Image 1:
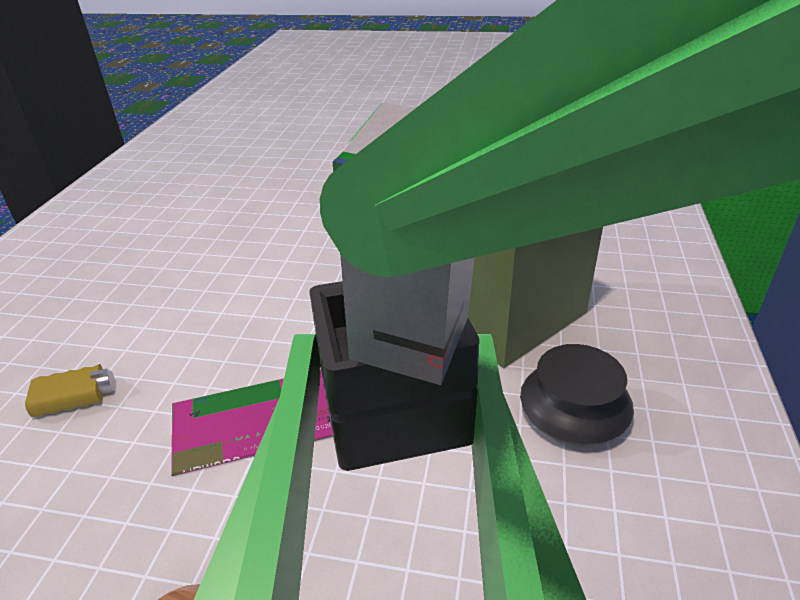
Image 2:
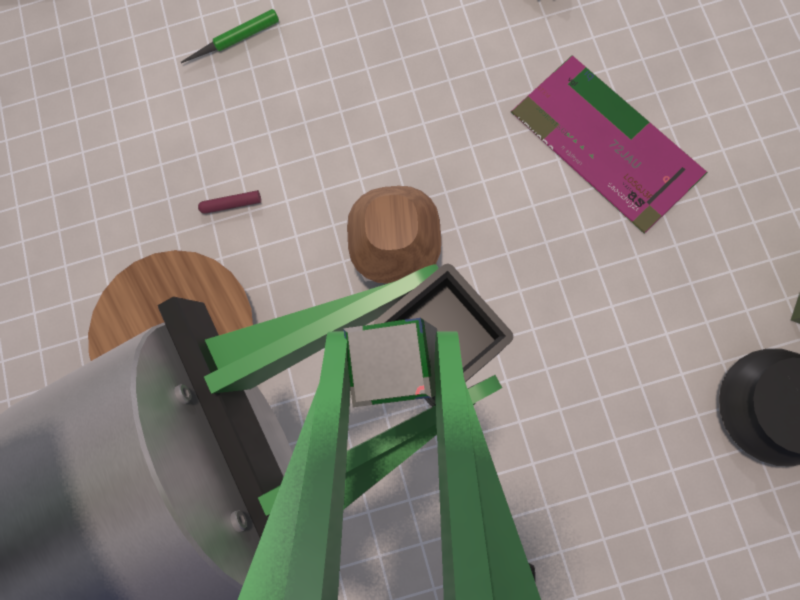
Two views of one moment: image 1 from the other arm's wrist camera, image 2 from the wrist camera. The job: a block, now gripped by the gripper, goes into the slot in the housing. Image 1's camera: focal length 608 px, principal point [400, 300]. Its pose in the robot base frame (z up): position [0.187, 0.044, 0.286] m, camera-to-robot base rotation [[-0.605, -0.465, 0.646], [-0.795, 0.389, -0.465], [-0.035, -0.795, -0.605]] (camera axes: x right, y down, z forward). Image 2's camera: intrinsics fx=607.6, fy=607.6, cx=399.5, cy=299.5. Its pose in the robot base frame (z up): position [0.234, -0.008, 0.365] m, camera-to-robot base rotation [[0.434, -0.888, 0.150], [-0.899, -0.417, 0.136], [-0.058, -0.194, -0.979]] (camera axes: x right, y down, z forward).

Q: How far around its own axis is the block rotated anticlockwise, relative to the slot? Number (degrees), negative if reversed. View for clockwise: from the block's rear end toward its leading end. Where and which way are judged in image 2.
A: -33
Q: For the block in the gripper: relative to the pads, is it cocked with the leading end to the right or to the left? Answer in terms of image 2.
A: Right
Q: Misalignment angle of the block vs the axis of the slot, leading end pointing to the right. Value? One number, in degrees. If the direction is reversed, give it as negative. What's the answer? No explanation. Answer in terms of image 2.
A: +8
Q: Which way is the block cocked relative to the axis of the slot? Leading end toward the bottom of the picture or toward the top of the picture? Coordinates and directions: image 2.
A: Up
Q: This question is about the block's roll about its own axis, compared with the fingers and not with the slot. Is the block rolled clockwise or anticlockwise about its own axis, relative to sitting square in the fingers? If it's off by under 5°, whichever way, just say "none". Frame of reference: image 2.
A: Anticlockwise
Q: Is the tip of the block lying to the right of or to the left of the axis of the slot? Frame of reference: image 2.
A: Left
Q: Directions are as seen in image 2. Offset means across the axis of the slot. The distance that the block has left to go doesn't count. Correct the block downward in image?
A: No
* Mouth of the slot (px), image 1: [388, 312]
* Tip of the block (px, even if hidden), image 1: [410, 341]
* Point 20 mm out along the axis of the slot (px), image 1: [381, 203]
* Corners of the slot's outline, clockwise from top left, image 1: [325, 292], [428, 275], [459, 336], [340, 357]
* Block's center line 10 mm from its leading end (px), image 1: [411, 294]
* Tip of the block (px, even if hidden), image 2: [411, 362]
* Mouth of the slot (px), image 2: [443, 330]
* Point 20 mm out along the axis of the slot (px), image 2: [449, 313]
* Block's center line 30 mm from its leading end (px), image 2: [390, 362]
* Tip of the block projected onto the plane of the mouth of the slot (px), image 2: [411, 363]
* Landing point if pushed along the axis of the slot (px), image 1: [410, 350]
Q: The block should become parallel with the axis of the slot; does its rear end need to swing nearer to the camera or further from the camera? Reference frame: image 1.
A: Further
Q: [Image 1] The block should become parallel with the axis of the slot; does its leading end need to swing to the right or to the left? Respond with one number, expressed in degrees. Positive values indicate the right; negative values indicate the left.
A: +2
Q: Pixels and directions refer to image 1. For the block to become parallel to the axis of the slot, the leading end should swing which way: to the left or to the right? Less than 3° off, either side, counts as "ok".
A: ok
